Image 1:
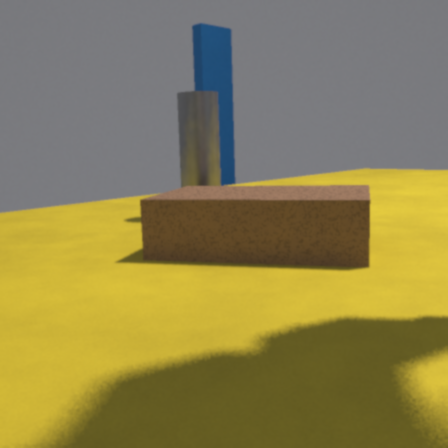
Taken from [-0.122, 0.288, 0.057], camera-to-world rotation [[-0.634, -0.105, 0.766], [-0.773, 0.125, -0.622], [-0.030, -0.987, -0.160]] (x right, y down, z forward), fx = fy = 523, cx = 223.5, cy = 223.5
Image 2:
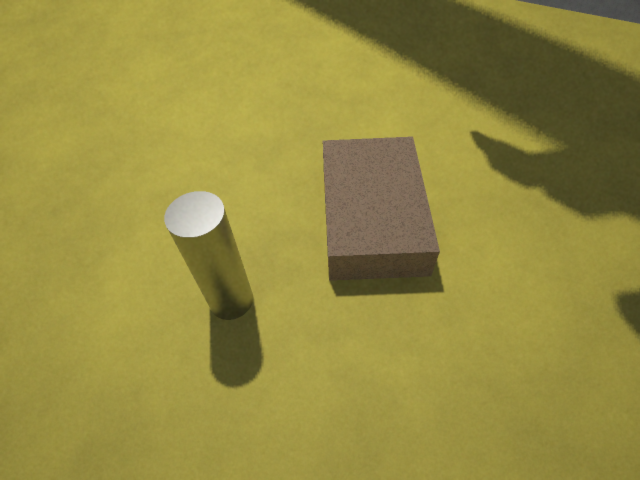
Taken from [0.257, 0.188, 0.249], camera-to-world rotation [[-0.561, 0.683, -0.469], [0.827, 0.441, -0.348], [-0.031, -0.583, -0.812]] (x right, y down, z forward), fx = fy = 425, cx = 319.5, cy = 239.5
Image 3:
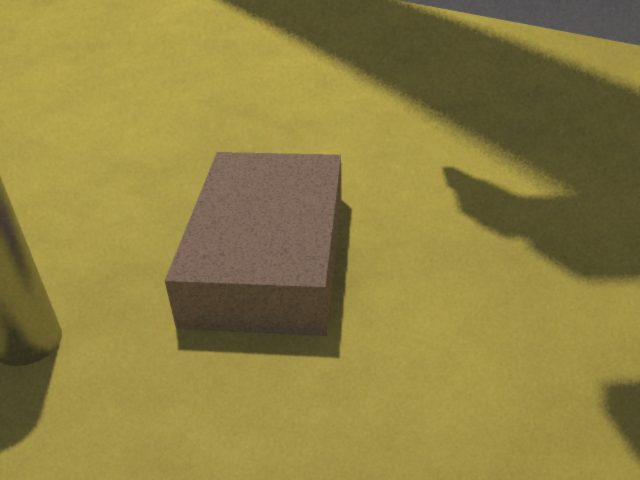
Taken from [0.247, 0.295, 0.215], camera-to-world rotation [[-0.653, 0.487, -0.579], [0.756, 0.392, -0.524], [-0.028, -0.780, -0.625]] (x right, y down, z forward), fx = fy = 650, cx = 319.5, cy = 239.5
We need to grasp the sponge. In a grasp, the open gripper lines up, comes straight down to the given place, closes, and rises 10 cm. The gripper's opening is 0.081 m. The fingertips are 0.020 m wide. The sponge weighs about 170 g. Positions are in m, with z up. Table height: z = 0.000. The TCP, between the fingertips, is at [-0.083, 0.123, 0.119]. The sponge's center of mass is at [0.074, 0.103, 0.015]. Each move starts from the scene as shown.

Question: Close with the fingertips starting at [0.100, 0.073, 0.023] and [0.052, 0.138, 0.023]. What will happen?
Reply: It's held firmly, and lifts cleanly.

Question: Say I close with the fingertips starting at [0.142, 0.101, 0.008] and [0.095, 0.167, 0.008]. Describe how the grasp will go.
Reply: It's held firmly, and lifts cleanly.

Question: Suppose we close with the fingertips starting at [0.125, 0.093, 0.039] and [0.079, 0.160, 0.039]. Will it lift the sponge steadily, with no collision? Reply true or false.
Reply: false

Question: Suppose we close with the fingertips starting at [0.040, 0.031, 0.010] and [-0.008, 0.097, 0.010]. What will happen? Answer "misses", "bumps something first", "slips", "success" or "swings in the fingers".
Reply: misses

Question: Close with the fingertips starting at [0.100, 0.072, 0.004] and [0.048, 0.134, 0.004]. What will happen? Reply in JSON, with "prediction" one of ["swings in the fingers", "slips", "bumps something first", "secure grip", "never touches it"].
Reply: {"prediction": "secure grip"}

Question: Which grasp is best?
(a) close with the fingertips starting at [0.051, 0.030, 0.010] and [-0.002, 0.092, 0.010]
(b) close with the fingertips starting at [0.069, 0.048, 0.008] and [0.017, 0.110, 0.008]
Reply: (b)

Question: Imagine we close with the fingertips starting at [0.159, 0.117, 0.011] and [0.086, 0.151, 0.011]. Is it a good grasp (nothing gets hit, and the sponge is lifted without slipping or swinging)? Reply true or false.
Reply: false

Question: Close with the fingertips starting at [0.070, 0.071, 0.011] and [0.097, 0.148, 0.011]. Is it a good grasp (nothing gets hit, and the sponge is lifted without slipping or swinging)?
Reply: No
